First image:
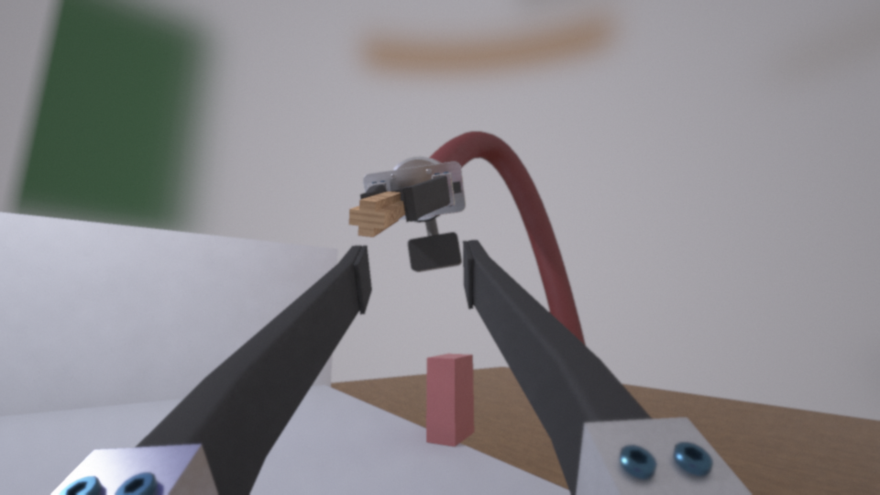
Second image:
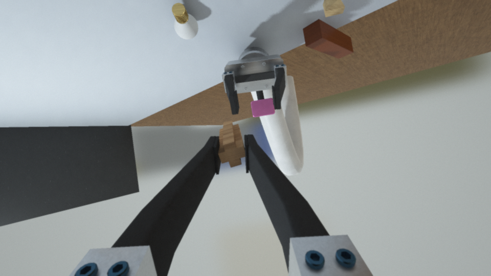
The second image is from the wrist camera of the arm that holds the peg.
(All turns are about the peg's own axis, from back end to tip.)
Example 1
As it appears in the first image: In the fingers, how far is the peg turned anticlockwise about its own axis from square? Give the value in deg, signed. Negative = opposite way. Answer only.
-13
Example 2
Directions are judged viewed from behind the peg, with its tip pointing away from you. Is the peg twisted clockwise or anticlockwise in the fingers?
Anticlockwise
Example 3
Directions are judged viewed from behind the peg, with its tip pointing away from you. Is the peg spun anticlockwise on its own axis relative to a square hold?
Yes
